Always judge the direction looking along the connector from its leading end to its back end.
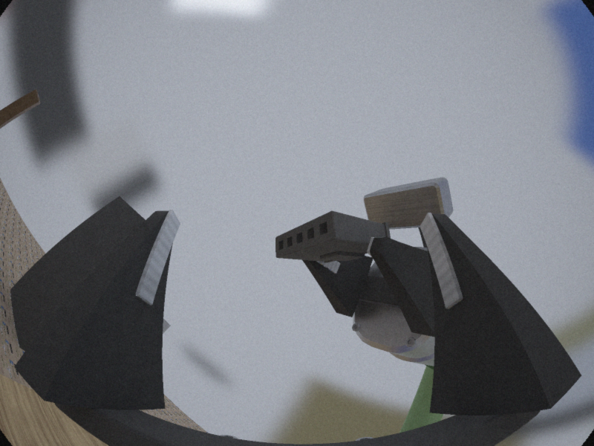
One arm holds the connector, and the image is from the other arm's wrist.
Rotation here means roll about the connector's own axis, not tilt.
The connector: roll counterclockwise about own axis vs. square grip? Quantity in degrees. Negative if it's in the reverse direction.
12
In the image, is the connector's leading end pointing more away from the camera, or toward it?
Toward
